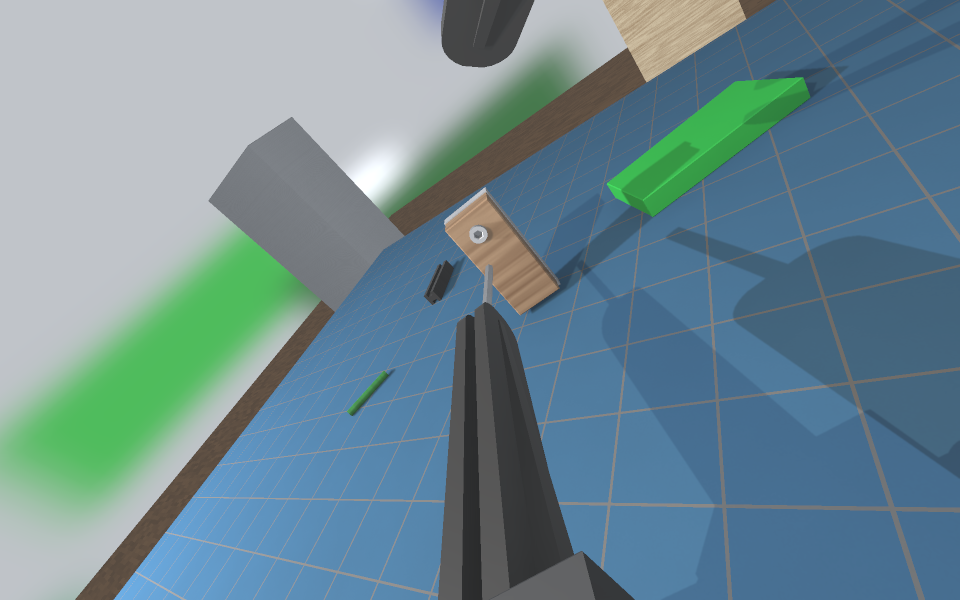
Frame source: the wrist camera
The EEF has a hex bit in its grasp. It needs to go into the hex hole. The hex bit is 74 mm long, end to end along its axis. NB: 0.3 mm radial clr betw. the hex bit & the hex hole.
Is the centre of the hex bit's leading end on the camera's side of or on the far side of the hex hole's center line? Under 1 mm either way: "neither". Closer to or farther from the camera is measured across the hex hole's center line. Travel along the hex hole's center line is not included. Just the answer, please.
far side
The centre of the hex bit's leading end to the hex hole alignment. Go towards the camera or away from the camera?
towards
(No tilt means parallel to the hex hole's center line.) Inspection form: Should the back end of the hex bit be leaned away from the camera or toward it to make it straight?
The back end should be leaned 6° away from the camera.
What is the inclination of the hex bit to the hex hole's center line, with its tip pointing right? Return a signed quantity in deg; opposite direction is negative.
+4
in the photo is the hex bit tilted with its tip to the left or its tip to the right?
right
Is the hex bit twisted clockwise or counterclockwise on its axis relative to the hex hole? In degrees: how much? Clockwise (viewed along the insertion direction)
Hard to tell from this view: somewhere between 17° clockwise and 16° counterclockwise. I'd look again from closer, or from another side.
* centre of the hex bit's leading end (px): x=489, y=267
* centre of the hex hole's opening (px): x=478, y=235
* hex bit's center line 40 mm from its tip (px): x=487, y=299
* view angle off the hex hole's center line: 20°
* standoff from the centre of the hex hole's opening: 24 mm
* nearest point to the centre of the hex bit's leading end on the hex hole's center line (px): x=480, y=251
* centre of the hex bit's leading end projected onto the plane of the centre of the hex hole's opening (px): x=486, y=250
